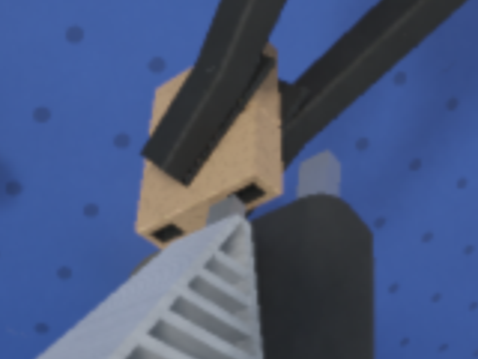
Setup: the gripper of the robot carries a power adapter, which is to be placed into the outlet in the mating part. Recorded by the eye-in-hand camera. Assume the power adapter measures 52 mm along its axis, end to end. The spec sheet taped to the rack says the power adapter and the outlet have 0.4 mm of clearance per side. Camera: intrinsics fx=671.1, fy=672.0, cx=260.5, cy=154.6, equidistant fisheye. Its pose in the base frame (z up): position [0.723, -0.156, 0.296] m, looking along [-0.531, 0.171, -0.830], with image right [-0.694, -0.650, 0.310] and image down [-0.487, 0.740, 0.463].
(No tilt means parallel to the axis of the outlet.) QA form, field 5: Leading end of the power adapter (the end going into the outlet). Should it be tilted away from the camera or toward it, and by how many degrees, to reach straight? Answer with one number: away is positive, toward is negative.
-6°
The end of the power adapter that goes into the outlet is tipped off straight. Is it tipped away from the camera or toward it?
away
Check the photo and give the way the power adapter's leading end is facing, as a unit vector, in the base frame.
[-0.15, -0.42, -0.89]
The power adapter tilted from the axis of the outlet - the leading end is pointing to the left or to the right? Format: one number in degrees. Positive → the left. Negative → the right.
-6
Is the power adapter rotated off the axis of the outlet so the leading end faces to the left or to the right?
right
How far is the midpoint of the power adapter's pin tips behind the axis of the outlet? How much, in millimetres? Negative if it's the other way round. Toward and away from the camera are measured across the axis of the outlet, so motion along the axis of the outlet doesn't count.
-12.9
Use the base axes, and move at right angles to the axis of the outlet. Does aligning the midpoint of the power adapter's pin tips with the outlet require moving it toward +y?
yes
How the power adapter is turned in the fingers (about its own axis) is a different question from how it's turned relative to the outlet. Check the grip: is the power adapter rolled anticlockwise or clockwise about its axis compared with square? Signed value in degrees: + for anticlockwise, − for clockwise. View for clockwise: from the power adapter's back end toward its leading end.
0
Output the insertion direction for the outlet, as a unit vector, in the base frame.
[0.00, -0.42, -0.91]
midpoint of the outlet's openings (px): [205, 215]
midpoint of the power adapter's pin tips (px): [272, 183]
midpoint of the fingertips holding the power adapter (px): [261, 269]
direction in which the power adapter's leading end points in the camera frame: [0.10, -0.65, 0.75]
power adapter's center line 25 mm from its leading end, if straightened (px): [274, 295]
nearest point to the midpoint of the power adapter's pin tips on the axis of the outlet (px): [205, 222]
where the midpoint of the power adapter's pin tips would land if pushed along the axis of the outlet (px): [272, 175]
